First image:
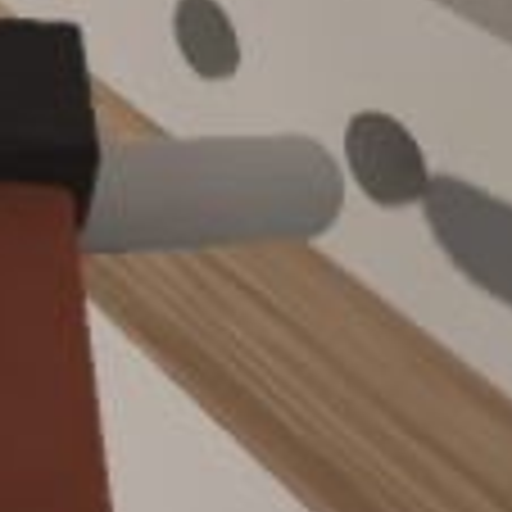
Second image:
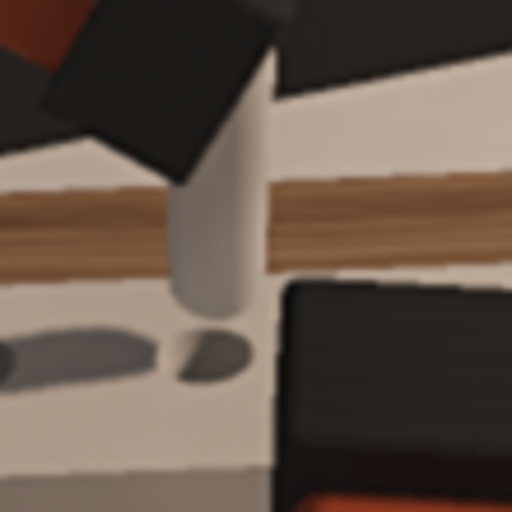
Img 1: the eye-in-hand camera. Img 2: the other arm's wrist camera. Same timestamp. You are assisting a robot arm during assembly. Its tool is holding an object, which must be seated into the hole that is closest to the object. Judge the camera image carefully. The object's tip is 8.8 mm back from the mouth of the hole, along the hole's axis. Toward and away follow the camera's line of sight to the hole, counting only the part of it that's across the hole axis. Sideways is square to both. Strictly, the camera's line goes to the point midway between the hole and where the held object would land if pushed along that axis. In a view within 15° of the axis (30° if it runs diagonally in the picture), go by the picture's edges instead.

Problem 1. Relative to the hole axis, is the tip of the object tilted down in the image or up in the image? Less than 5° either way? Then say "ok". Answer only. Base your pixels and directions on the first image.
Down
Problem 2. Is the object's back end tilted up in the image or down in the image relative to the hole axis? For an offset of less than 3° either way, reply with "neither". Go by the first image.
Up
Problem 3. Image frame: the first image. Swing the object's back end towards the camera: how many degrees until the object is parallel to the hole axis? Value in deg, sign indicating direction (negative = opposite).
-11
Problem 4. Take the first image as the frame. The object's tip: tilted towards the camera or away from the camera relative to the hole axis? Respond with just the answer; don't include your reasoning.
Away
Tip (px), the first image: [307, 186]
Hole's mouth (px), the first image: [385, 161]
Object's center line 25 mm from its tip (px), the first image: [116, 195]
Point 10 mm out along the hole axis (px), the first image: [312, 194]
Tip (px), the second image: [216, 287]
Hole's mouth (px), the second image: [205, 355]
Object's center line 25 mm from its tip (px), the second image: [219, 136]
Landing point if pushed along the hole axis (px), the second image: [220, 351]
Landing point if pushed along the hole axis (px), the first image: [371, 158]
